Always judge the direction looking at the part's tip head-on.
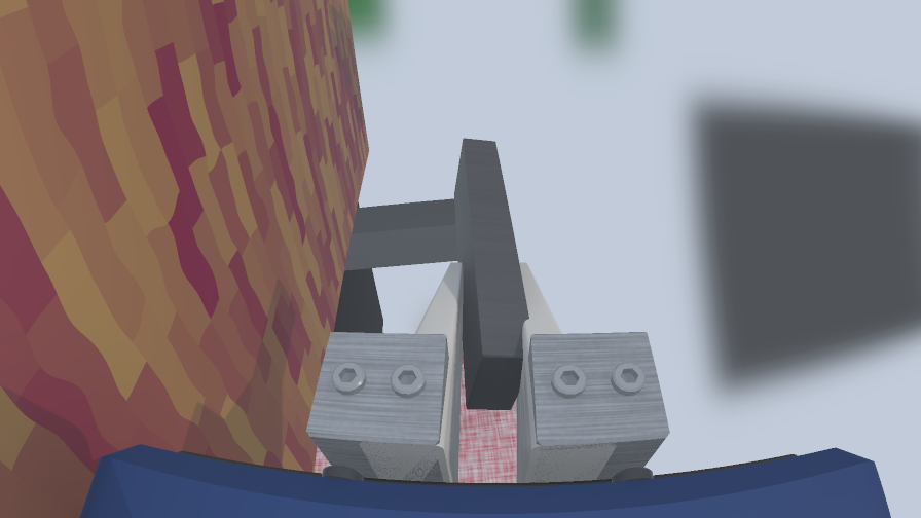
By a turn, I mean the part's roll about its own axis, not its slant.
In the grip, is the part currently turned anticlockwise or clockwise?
anticlockwise

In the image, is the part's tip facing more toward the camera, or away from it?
away

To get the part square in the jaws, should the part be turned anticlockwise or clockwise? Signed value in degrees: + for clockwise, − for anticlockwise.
10
